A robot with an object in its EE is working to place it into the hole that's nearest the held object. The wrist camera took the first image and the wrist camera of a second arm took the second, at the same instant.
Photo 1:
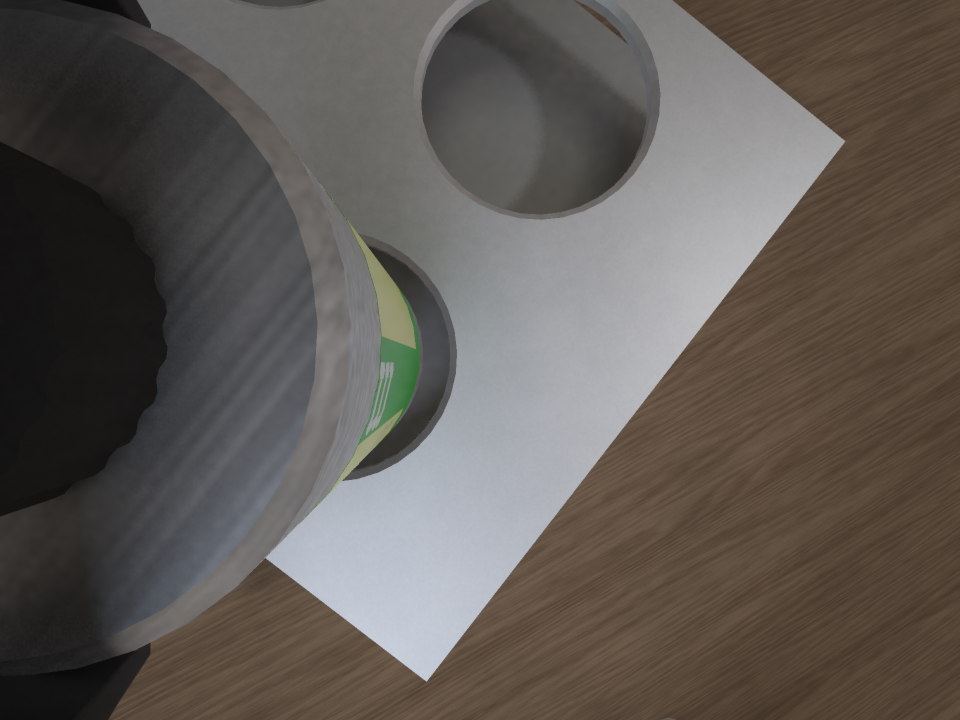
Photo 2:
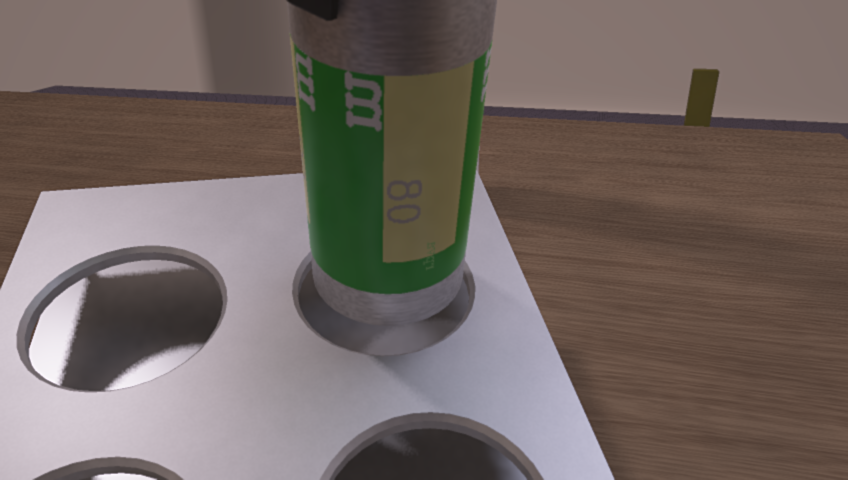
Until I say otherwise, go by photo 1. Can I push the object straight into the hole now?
Yes. It's lined up and straight, so guide it straight in.

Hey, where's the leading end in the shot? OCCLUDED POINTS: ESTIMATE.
(318, 355)

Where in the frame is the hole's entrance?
(331, 355)

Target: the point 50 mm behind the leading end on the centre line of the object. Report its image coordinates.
(250, 350)

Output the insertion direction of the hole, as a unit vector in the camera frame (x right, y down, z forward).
[-0.04, 0.00, 1.00]

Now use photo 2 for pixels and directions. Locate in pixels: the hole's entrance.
(384, 283)

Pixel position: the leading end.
(388, 273)

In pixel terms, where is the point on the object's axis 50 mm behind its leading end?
(390, 147)

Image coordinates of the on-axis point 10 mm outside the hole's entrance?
(384, 262)

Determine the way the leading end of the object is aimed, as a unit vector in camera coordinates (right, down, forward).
[-0.05, 0.75, 0.66]

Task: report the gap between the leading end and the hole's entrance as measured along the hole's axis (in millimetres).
6.2 mm

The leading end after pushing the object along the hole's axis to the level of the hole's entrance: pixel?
(388, 286)

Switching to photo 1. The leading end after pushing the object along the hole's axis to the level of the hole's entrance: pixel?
(324, 355)

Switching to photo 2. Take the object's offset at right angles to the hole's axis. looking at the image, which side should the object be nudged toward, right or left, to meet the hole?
left

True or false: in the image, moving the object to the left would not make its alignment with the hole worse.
True
